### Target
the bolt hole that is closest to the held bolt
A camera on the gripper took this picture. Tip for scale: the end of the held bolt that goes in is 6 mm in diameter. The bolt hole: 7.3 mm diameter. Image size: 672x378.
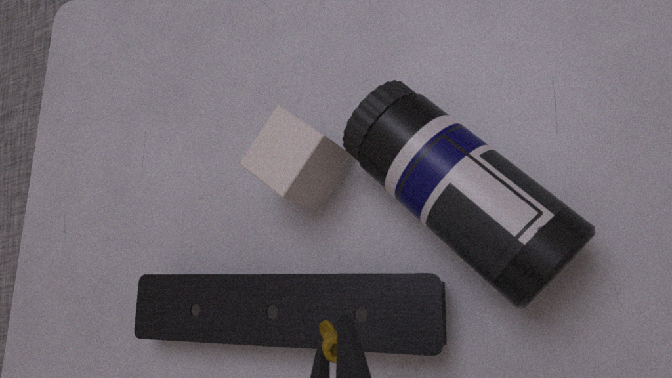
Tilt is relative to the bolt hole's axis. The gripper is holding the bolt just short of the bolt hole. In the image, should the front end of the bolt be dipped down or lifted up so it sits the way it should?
down
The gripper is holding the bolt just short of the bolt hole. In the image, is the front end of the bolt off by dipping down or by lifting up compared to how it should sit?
up
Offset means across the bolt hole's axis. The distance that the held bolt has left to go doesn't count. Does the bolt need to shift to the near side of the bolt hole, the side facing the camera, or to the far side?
near
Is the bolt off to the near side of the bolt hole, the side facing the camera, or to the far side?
far
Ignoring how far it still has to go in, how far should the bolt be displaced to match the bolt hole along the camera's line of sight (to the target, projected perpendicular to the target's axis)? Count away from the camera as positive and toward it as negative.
-2 mm
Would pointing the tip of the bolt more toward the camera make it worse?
No
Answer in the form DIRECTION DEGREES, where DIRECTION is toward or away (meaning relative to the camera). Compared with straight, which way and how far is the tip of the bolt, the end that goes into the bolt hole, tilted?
away 29
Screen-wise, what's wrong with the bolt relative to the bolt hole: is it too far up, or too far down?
It's too far down on the screen.
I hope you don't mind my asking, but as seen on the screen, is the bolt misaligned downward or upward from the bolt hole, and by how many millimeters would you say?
Downward, 4 mm
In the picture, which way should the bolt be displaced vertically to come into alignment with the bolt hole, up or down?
Up
